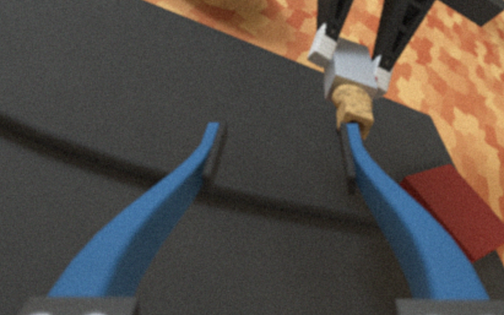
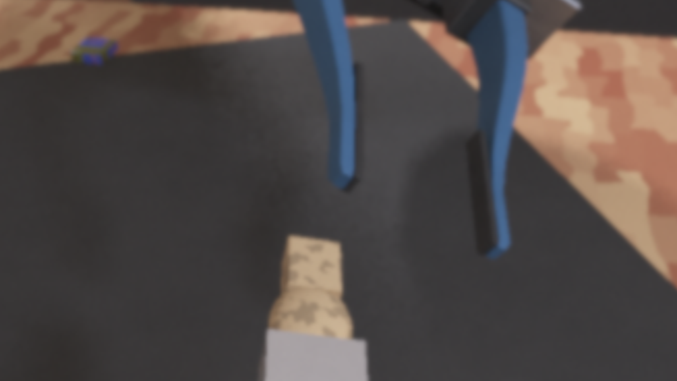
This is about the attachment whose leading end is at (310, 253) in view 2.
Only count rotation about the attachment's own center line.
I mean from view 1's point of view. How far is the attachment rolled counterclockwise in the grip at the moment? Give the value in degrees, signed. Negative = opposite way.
11
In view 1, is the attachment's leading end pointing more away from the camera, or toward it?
Toward
